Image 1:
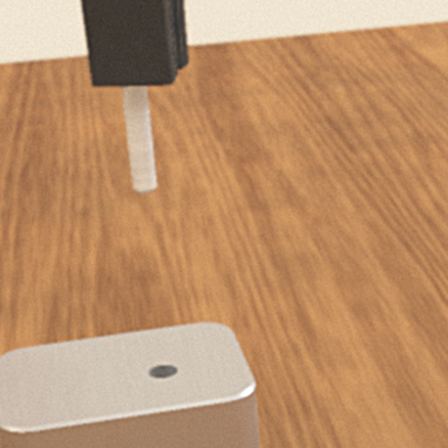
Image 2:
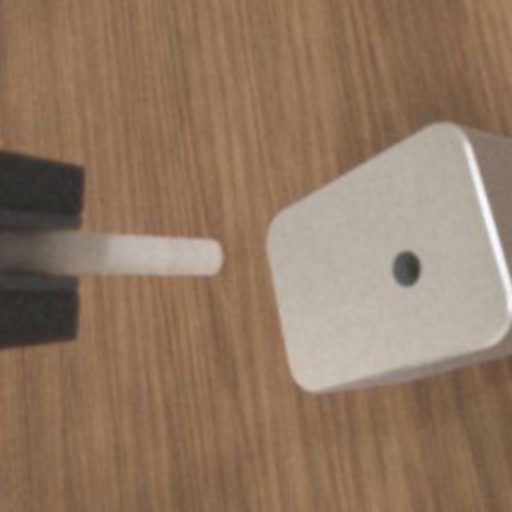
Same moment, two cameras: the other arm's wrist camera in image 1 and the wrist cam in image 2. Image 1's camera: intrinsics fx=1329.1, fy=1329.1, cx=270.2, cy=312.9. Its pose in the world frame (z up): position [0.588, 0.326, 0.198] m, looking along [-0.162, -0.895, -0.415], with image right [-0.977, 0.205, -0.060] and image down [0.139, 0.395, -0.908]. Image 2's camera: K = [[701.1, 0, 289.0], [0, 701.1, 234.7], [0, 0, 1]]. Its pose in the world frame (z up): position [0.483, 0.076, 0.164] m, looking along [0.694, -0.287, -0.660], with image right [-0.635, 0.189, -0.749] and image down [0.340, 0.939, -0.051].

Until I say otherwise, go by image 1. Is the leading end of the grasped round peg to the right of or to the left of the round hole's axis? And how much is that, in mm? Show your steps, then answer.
Leading end at (145, 190), round hole at (162, 371)
Gap along the axis ≈ 44.5 mm
Pushed straight in, it lands at (164, 369)
Its miss has a component of 1.3 px to the right
Scale that way ≈ 4.28 px/mm
Offset = 1.3 / 4.28 = 0.3 mm
=> 0.3 mm right

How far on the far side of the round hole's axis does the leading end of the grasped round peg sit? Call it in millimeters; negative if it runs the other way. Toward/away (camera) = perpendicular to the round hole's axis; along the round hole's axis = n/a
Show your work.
Image 1: leading end at (145, 190), round hole at (162, 371)
Image 2: leading end at (216, 257), round hole at (406, 268)
Let g be the gap along the axis, d the offset away from image 1's camera, and s the offset to the right in image 1
s ≈ 0.3 mm
In image 1 it looks 40.1 mm out along the axis: 0.89 g + 0.45 d = 40.1
In image 2 it looks -0.8 mm across the axis (down is positive): -0.97 d - 0.25 s = -0.8
Solving: g = 44.7 mm, d = 0.7 mm
=> 0.7
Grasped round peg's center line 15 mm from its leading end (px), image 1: (138, 125)
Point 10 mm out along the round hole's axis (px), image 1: (158, 332)
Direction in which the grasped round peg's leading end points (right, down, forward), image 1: [0.06, 0.91, 0.41]
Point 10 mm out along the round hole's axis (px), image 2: (371, 267)
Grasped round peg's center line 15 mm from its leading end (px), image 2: (126, 254)
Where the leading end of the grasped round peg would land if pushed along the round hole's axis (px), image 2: (406, 264)
